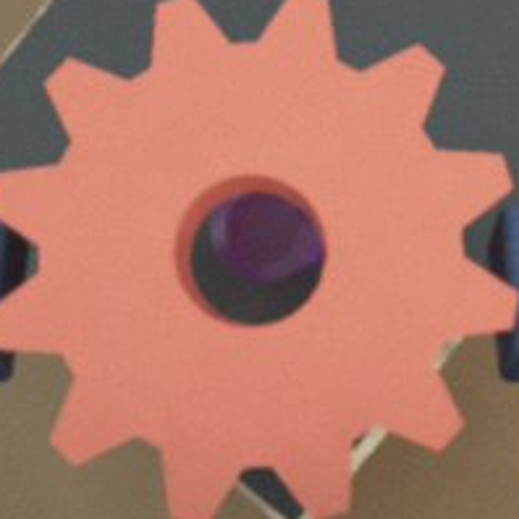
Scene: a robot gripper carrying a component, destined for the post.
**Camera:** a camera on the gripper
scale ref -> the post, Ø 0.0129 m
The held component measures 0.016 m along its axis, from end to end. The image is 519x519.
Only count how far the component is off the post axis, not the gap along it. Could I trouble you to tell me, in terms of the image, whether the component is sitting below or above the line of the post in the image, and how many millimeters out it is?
Below, 3.6 mm

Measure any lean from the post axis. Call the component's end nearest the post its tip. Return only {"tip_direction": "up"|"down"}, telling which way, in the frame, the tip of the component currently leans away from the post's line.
{"tip_direction": "down"}

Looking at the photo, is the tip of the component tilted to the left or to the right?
To the left.

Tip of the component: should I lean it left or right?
Right.

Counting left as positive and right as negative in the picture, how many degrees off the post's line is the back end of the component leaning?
-3°
